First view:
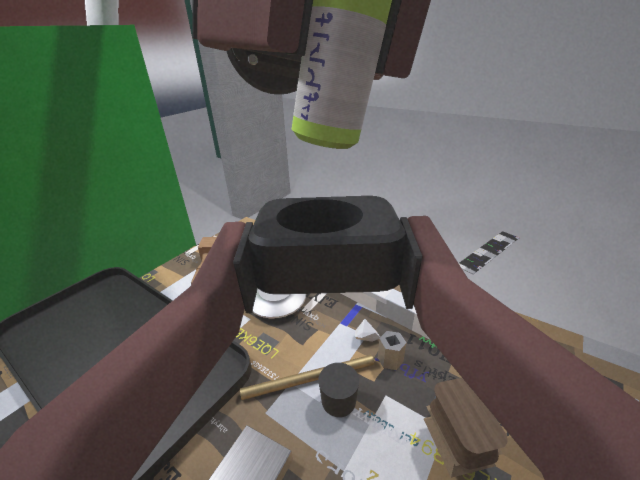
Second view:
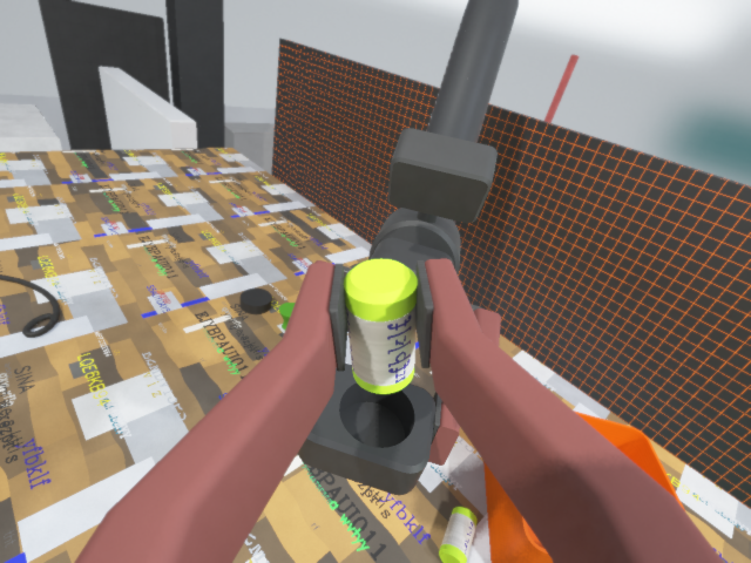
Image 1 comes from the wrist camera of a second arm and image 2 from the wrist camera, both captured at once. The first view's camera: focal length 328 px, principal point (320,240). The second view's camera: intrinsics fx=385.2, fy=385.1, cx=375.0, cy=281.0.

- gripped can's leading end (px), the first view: (323,141)
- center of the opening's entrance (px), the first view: (319,214)
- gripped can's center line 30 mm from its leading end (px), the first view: (346,24)
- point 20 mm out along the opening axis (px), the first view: (317,152)
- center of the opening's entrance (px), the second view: (377,410)
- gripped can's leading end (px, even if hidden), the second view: (383,372)
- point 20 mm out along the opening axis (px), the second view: (388,377)
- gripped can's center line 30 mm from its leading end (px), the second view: (381,302)
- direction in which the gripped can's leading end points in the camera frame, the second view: [0.04, 0.81, 0.59]
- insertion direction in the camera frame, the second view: [-0.18, 0.77, 0.61]
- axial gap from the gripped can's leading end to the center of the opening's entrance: 23.0 mm
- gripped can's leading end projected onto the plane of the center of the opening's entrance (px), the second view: (371,411)
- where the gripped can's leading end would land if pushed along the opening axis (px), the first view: (326,212)
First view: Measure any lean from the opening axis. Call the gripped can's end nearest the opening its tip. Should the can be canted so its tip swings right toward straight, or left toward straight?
Right
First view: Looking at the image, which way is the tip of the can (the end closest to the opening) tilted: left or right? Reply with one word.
left
